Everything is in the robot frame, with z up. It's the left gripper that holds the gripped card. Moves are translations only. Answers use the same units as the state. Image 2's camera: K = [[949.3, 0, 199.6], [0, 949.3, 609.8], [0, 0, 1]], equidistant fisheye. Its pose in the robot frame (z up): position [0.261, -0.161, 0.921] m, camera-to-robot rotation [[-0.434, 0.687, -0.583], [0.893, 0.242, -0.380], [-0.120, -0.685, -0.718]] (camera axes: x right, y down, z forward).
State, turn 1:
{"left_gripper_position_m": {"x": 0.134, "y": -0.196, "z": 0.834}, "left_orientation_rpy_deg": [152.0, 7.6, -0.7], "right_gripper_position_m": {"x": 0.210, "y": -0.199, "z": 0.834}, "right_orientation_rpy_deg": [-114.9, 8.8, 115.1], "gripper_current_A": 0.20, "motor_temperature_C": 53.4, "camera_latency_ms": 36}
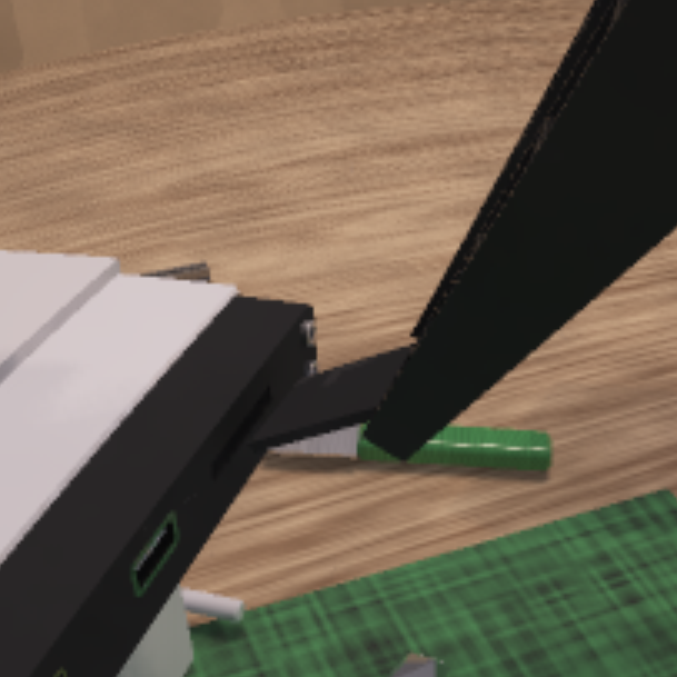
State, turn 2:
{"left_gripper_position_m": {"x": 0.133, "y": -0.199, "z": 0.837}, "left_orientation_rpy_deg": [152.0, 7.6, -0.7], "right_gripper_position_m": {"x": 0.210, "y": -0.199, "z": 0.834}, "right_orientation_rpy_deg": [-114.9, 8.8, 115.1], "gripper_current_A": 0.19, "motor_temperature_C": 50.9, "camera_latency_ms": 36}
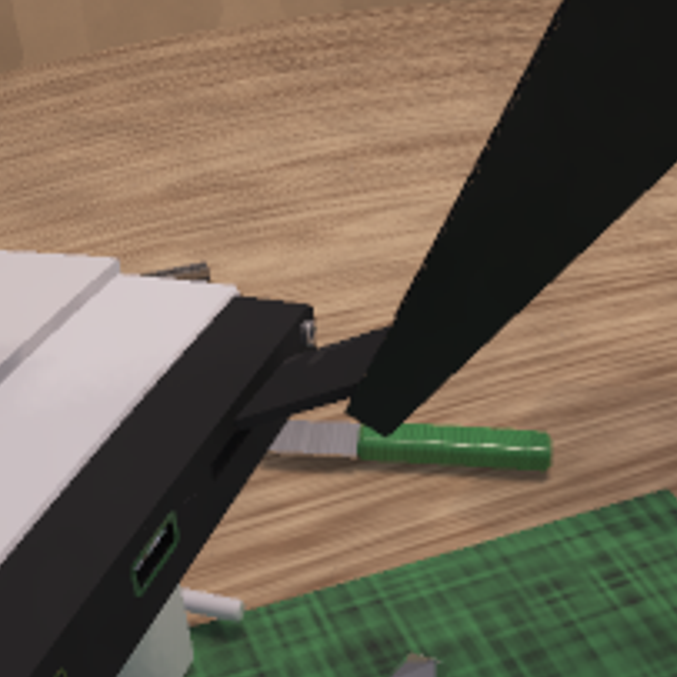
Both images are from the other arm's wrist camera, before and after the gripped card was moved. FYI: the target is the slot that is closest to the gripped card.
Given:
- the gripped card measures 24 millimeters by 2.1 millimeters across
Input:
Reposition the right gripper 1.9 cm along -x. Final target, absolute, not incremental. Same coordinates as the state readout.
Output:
{"x": 0.191, "y": -0.199, "z": 0.834}
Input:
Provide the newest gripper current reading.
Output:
0.19 A
